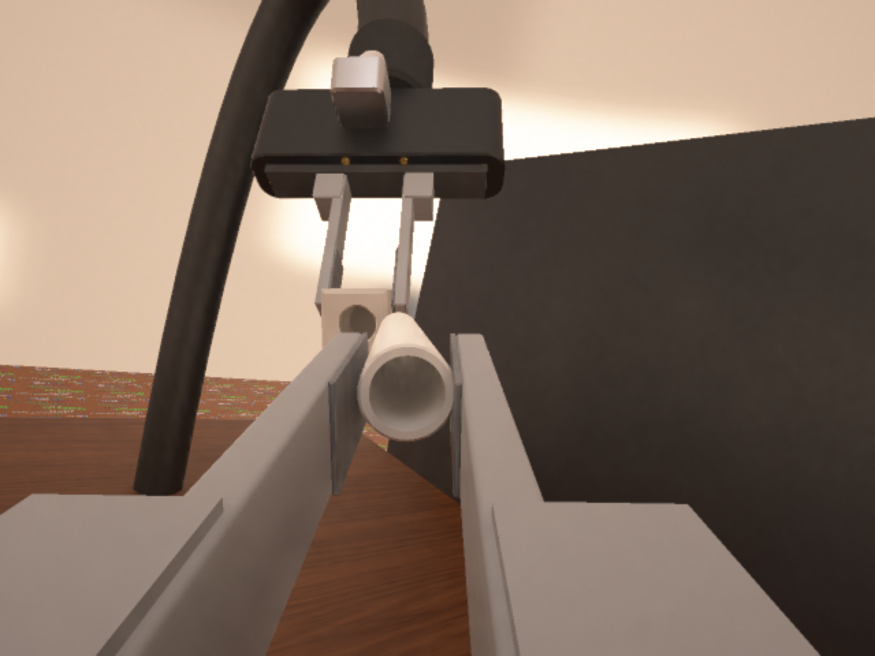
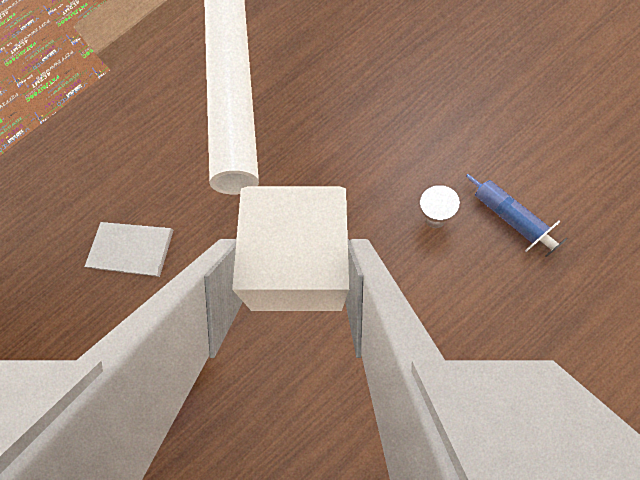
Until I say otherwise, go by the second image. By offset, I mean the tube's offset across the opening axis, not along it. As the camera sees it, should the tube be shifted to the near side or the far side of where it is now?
the near side
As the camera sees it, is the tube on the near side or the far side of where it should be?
the far side
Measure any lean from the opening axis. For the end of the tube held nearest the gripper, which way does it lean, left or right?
left
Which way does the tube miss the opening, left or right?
left
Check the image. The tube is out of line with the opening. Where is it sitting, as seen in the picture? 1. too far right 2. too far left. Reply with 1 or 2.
2
